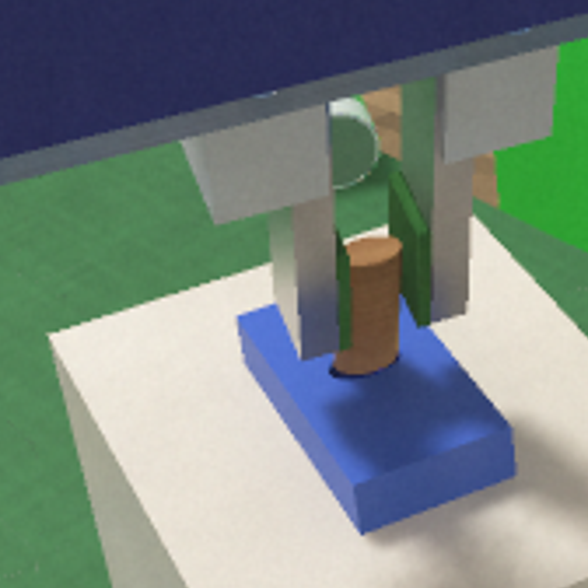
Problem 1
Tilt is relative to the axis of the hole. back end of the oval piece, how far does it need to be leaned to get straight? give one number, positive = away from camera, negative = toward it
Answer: +18°
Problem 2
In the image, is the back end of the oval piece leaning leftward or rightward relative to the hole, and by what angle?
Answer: Rightward, 6°
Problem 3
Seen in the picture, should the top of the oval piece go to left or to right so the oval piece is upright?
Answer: left
